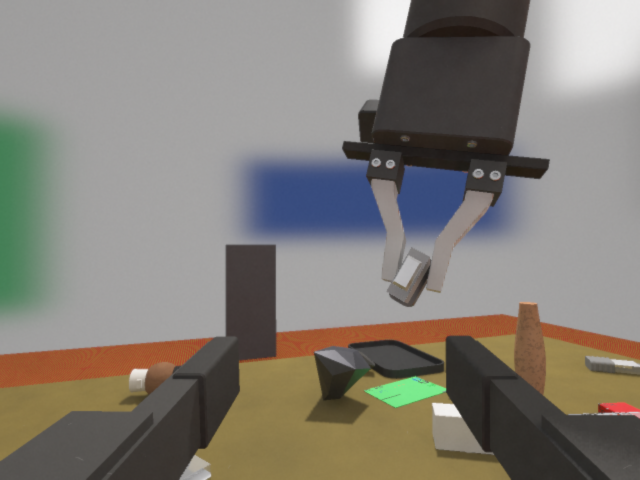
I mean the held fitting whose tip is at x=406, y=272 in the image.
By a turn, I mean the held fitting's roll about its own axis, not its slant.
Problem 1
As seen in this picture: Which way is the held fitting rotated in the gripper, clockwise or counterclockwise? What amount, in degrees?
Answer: Clockwise, 18 degrees
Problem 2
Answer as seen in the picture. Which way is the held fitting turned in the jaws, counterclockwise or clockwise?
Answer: Clockwise
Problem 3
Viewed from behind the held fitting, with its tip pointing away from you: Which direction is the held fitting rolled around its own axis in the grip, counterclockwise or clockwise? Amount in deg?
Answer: Counterclockwise, 18 degrees
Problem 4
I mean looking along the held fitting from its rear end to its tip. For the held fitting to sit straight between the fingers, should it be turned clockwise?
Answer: Yes
